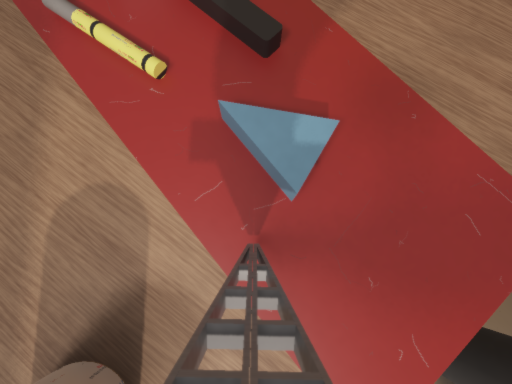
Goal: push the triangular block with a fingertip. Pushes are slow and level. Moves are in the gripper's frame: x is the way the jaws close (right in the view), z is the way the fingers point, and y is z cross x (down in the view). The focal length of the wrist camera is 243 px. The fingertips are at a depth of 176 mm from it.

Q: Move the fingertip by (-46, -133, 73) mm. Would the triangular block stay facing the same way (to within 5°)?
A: Yes

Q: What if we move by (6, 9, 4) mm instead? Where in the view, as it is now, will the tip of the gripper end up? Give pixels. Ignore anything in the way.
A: (260, 258)
